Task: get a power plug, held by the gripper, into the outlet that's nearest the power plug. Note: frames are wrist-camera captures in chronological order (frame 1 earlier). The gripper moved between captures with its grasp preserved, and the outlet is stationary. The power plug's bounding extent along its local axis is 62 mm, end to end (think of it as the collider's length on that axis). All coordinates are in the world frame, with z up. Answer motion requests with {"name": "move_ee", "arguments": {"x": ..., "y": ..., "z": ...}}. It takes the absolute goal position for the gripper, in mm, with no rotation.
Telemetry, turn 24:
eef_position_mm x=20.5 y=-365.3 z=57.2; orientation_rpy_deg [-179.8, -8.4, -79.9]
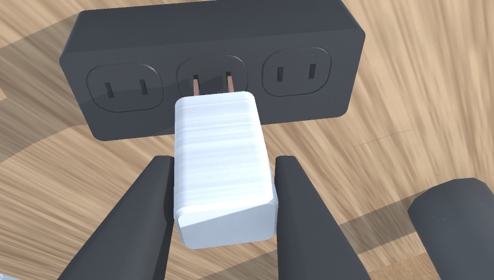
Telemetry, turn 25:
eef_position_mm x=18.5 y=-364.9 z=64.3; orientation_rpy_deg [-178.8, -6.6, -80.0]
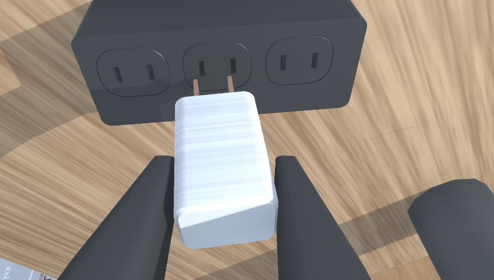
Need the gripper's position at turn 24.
x=20.5 y=-365.3 z=57.2
